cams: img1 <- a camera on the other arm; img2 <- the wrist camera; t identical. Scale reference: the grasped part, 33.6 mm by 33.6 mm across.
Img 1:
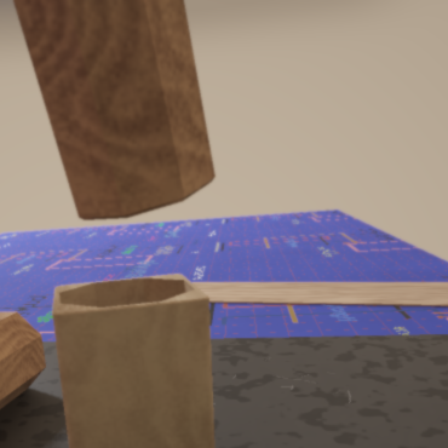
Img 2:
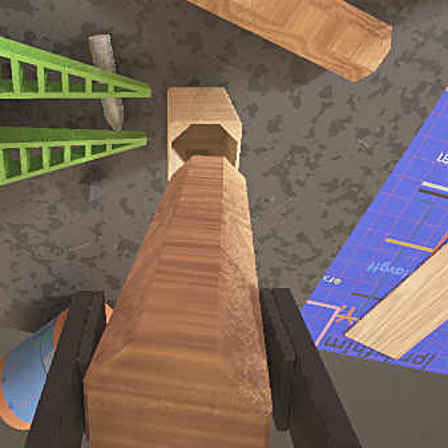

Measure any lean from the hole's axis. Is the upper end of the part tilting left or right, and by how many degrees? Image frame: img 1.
Left, 10 degrees

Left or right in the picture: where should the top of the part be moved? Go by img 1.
Right

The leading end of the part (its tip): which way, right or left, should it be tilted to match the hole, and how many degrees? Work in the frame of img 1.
Left, 10°

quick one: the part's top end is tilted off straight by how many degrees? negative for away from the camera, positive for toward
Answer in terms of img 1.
+11°

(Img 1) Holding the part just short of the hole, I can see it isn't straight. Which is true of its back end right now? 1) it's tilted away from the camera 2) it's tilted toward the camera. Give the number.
2

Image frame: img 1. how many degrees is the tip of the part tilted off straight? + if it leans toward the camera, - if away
-11°

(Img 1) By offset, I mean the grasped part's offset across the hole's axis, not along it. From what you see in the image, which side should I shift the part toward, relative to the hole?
The left

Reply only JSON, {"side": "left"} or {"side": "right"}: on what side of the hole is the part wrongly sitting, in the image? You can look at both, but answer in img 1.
{"side": "right"}
